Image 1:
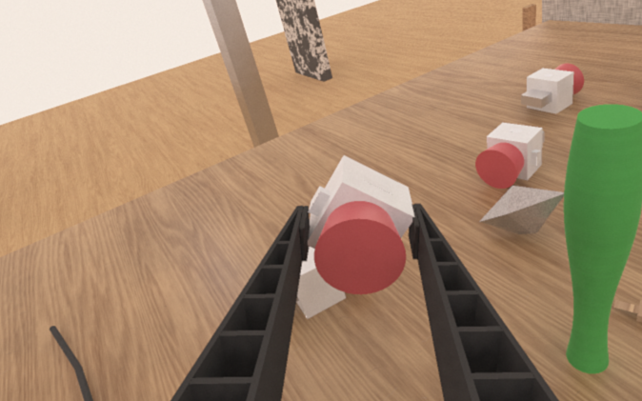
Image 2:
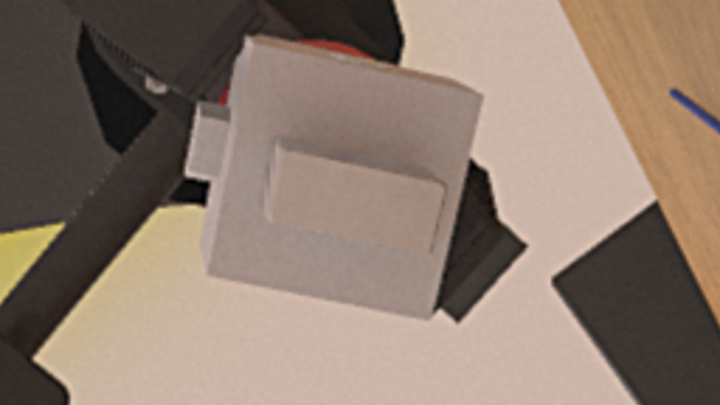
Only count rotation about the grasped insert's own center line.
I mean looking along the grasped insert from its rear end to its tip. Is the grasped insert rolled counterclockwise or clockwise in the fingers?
clockwise
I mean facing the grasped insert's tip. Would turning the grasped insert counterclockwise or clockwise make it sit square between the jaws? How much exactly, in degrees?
30° clockwise
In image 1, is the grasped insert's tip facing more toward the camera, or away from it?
away
